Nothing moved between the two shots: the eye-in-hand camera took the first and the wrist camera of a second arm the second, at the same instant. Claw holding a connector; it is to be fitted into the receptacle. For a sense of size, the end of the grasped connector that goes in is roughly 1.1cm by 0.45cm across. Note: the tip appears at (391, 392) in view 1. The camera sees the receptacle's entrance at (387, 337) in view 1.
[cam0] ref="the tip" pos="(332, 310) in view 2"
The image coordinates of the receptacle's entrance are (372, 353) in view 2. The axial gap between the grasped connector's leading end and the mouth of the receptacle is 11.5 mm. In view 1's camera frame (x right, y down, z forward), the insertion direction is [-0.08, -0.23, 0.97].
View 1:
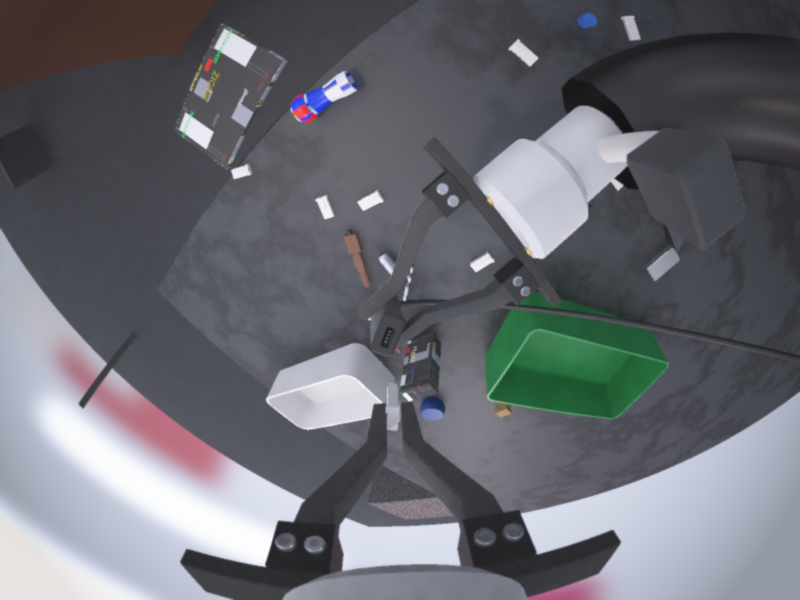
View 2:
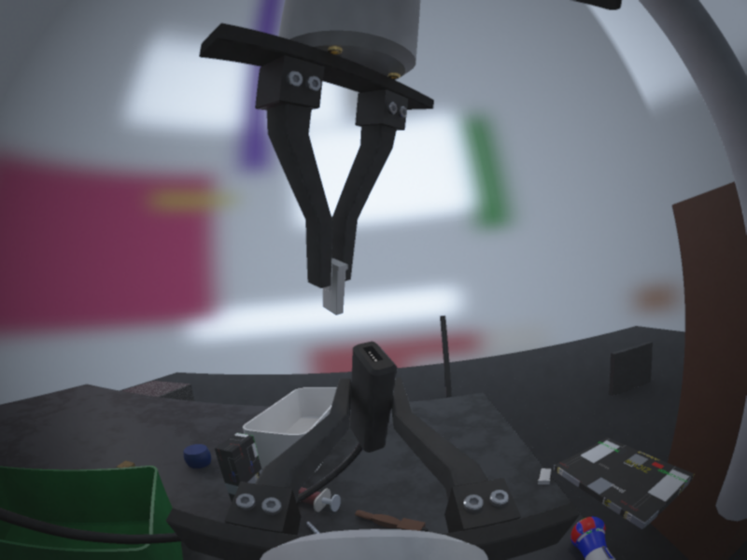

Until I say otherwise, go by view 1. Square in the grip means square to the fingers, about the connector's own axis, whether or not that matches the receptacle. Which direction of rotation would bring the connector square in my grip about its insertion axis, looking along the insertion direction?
Counterclockwise

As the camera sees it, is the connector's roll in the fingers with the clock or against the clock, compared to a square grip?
with the clock

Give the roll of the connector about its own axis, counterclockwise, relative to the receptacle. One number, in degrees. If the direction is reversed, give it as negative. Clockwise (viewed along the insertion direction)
+17

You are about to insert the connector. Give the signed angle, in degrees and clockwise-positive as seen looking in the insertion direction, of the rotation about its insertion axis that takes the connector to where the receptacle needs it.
+17°

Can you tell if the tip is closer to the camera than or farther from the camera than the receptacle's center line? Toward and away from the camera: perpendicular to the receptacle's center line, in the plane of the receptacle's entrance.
farther

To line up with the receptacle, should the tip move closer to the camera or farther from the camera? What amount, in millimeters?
25.3 mm closer

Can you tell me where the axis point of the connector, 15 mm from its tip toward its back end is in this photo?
(392, 408)

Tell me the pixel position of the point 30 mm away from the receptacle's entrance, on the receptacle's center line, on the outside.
(391, 362)

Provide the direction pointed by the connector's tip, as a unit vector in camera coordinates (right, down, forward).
[-0.04, -0.24, 0.97]

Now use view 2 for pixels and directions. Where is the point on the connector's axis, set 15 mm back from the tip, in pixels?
(333, 280)

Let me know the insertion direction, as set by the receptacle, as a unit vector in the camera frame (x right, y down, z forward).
[-0.07, 0.92, 0.38]

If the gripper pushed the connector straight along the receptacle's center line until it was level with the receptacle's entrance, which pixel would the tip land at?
(332, 331)

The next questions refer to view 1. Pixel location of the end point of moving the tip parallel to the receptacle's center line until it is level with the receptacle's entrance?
(390, 381)
